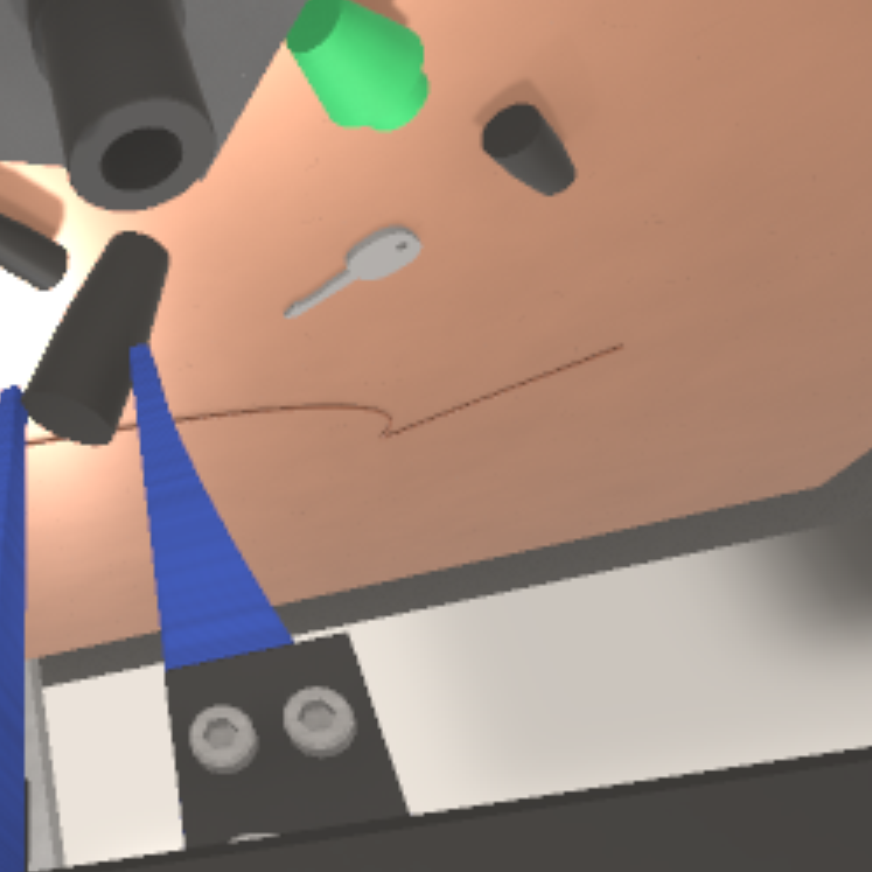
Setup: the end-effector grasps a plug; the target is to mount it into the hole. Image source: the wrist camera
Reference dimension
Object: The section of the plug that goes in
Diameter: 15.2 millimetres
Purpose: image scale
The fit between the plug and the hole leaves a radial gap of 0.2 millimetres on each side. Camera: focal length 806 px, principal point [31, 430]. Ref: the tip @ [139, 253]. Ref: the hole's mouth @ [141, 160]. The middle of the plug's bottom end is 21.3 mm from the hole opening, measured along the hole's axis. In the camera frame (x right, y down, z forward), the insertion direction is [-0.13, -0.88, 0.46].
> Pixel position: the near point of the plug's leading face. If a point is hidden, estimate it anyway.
[134, 231]
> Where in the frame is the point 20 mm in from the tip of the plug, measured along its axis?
[98, 345]
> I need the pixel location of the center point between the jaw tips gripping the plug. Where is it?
[76, 375]
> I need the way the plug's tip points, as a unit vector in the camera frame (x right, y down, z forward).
[0.39, -0.85, 0.36]
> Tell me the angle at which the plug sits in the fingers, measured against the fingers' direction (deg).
34
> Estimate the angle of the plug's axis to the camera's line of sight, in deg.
54
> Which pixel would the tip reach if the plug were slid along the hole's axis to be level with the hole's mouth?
[117, 165]
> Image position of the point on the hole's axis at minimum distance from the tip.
[164, 248]
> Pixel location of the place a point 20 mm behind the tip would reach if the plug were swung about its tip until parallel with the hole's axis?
[162, 348]
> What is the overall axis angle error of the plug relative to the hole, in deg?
30
